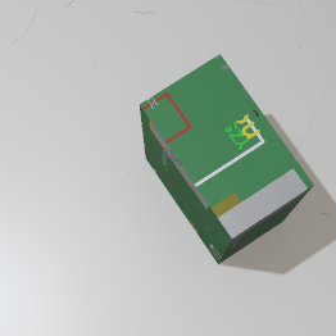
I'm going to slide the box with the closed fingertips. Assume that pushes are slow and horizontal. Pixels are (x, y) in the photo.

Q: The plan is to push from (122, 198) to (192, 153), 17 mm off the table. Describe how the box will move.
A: It slides, and turns clockwise by about 20° (seen from above).
